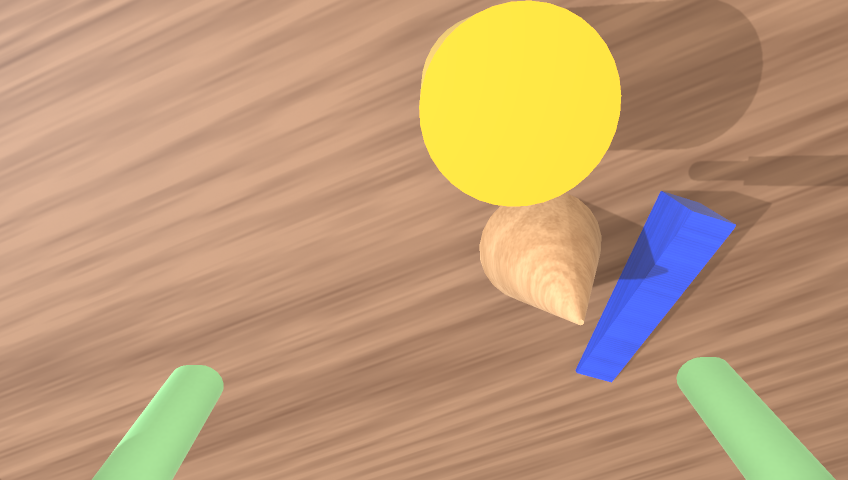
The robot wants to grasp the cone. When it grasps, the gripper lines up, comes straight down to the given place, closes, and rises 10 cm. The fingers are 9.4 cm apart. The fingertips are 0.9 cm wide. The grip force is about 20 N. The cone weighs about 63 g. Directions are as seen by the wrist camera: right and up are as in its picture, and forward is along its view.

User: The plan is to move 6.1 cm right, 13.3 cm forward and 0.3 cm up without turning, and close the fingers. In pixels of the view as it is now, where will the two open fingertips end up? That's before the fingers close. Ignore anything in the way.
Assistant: [466, 298] and [673, 295]

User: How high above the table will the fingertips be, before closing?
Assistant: 6.1 cm

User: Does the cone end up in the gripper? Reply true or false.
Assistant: true
